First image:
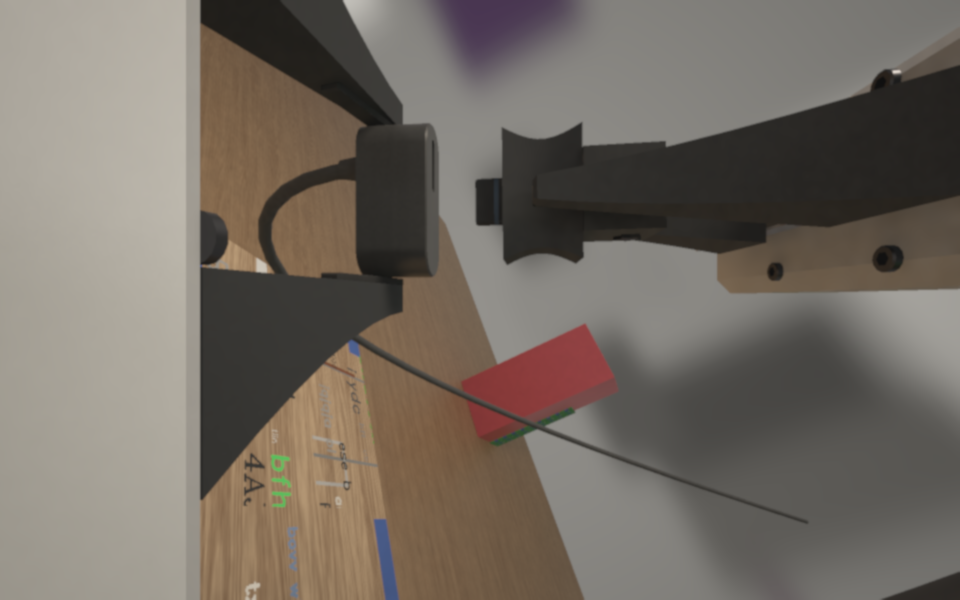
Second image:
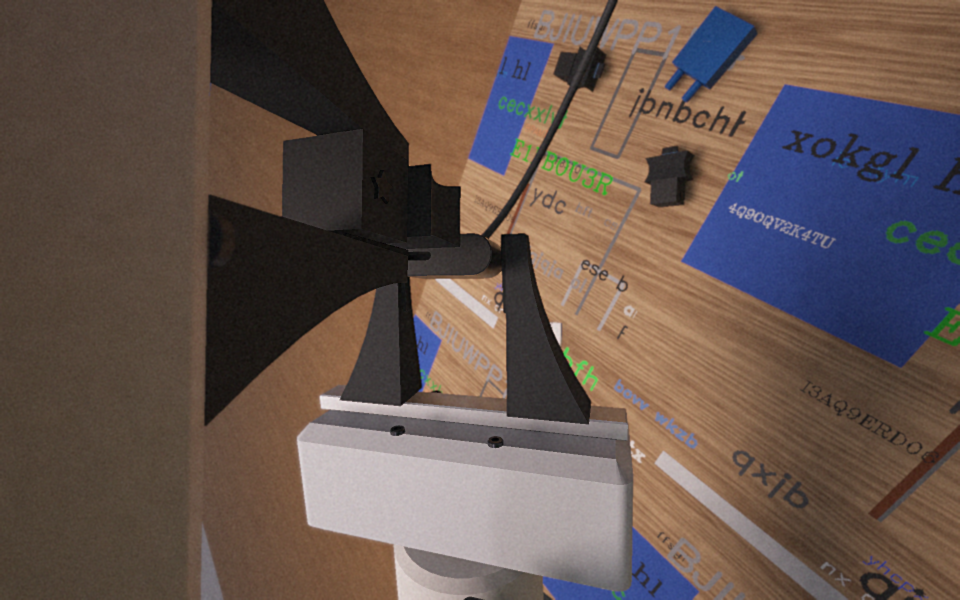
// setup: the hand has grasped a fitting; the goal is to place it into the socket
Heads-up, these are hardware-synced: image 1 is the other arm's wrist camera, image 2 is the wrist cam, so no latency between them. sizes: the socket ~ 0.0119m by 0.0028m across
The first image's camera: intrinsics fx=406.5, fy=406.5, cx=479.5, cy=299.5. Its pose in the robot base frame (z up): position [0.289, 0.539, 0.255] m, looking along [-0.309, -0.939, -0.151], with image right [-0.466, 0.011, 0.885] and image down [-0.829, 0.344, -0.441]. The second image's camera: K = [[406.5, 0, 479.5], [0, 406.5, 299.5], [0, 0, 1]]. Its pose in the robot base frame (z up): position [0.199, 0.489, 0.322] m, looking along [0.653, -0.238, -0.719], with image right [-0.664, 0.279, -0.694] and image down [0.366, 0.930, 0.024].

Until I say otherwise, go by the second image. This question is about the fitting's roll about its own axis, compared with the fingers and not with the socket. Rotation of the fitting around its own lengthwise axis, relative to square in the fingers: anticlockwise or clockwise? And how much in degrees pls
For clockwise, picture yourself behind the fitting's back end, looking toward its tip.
0°
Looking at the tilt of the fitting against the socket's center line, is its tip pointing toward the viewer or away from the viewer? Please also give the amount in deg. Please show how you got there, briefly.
If it were straight, the fitting would be seen about 28° from end-on
It's seen about 29° from end-on
Its back end leans 29 - 28 = 1° away from the viewer, so its tip points toward the viewer
Answer: 1° toward
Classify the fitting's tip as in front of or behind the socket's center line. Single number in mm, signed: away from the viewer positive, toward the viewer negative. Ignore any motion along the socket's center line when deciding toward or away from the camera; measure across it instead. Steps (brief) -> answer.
The second image: tip at (420, 224), socket at (413, 256)
The first image: tip at (476, 202), socket at (433, 166)
Let g be the gap along the axis, d the offset away from the second image's camera, and s the offset downward in the second image
s ≈ -9.5 mm
In the second image it looks 0.1 mm out along the axis: 0.47 g + 0.88 d + 0.07 s = 0.1
In the first image it looks 9.8 mm out along the axis: 0.98 g + 0.14 d - 0.18 s = 9.8
Solving: g = 8.8 mm, d = -3.8 mm
Answer: -3.8
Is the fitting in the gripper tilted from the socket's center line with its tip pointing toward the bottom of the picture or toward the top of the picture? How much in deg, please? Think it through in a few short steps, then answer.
Tip at (420, 224)
30 mm back along its center line: (357, 198)
If it were straight, that would be at (359, 197)
The difference has a component of 1.1 px toward the bottom of the picture
At about 4.66 px/mm, that's 1.1 / 4.66 = 0.2 mm
Its back end leans asin(0.2 / 30) = 0° that way
Answer: 0°
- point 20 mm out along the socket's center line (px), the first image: (520, 162)
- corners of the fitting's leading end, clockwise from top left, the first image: (475, 179), (476, 182), (476, 225), (475, 223)
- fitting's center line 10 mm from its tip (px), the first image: (516, 201)
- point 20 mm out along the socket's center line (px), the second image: (378, 247)
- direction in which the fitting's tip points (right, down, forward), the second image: [0.32, 0.01, 0.95]
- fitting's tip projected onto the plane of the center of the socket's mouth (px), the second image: (433, 230)
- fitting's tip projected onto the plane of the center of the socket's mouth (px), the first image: (440, 203)
